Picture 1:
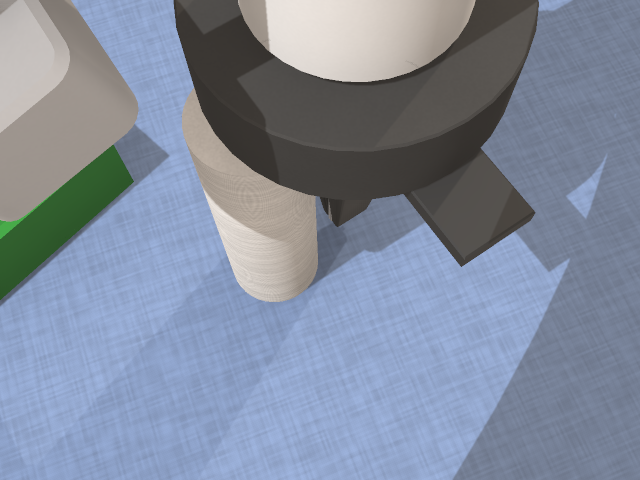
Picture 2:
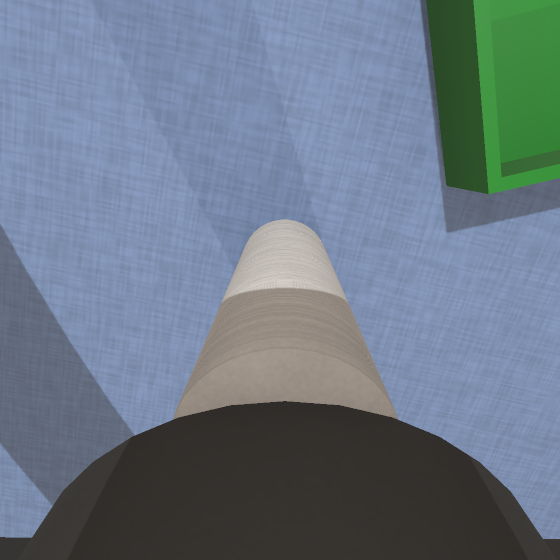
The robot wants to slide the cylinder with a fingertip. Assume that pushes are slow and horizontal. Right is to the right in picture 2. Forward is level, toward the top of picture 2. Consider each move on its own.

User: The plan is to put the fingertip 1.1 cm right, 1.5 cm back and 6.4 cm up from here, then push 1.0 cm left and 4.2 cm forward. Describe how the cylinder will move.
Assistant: It starts to tip over.

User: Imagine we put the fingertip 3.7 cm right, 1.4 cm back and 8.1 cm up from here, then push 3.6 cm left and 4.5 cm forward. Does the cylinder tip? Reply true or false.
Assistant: true
